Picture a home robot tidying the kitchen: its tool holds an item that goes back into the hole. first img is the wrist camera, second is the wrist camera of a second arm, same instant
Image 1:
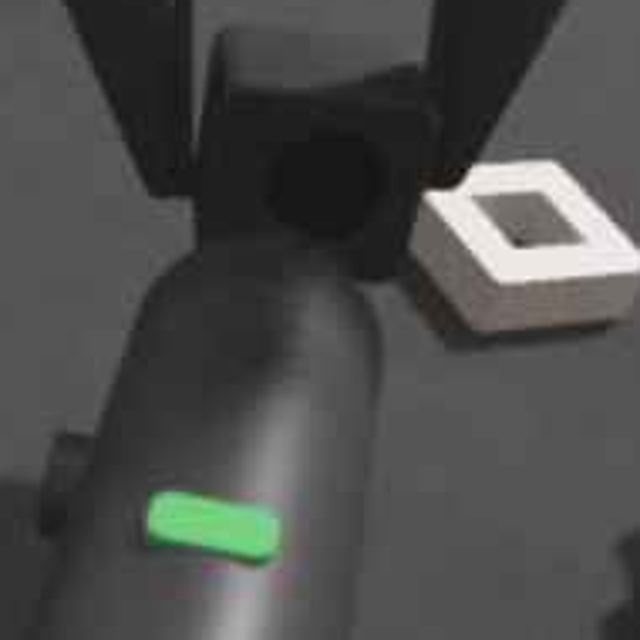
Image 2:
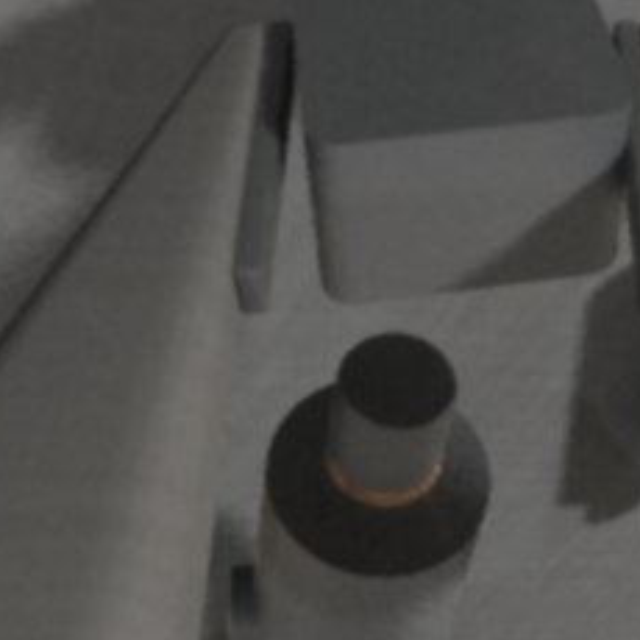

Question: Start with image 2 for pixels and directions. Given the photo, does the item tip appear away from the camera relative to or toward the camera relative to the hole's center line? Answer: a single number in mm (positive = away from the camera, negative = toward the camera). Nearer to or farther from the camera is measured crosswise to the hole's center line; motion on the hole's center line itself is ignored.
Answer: -1.5
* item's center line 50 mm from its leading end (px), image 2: [347, 627]
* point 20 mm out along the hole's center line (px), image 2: [473, 338]
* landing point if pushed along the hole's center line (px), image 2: [386, 214]
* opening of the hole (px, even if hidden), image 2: [471, 197]
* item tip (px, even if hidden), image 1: [273, 277]

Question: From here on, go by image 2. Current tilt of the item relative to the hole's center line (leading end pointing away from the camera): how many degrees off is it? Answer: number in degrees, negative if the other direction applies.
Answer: 0

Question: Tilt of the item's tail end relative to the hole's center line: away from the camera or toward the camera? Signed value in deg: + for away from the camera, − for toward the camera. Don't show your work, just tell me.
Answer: 0

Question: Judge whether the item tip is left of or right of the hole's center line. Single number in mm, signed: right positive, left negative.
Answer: -7.7

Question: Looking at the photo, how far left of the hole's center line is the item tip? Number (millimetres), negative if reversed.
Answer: 7.7
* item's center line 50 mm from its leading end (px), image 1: [207, 565]
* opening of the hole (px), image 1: [326, 191]
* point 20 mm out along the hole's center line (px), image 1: [342, 274]
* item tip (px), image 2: [398, 379]
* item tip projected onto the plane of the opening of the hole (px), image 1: [260, 178]
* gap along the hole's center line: 23.8 mm

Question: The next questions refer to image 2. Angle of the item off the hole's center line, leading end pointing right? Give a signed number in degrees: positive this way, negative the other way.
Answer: 10

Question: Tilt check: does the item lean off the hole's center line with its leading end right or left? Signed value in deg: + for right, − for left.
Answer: 10

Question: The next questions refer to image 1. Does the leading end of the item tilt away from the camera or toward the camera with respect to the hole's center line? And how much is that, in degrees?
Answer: away, 3°

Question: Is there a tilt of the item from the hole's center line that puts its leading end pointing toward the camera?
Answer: no
